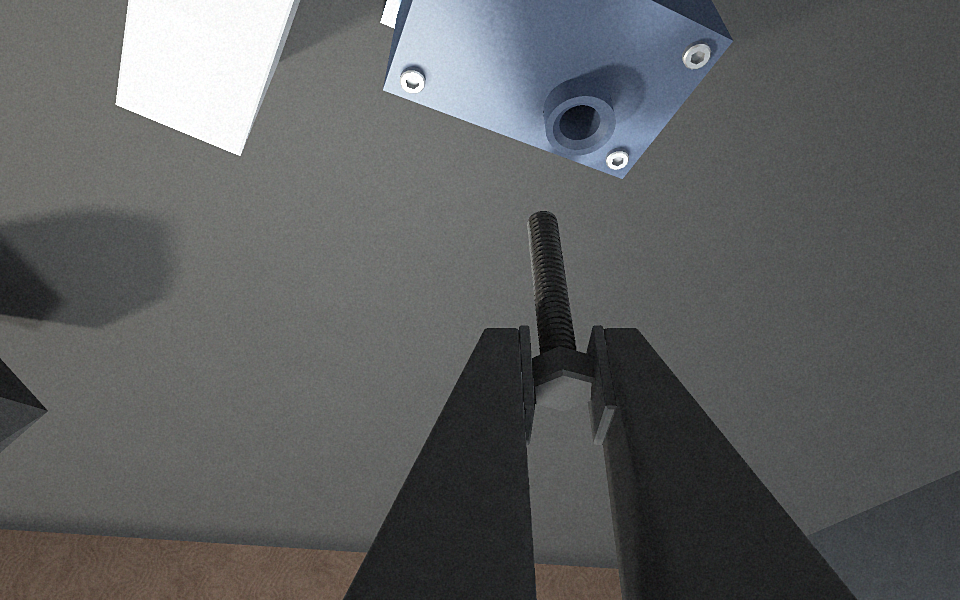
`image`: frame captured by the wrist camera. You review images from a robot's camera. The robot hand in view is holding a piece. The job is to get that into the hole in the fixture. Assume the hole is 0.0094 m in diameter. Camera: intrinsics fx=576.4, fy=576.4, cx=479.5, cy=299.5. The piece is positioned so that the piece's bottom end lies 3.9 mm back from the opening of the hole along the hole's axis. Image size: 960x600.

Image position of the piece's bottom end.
(542,221)
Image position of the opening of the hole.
(580,127)
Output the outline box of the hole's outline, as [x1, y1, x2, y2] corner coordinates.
[560, 109, 601, 144]
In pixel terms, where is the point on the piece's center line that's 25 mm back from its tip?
(550,291)
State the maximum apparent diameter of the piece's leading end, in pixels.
30
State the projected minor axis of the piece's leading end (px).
23
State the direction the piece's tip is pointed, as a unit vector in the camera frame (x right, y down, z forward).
[-0.01, -0.73, 0.68]
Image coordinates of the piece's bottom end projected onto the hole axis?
(582,137)
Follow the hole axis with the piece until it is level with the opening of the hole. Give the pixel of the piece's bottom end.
(541,211)
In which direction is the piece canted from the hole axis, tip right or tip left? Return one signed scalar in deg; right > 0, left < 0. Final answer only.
-1.3
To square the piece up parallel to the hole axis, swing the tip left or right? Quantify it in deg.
1.3° right
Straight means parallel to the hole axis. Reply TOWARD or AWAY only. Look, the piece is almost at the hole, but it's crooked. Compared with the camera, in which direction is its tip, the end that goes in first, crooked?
AWAY
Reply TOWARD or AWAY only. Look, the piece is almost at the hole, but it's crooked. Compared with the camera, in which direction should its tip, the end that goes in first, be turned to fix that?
TOWARD
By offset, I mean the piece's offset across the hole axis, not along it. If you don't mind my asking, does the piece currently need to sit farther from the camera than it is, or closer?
closer
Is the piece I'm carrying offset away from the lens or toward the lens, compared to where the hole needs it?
It's offset away from the lens.
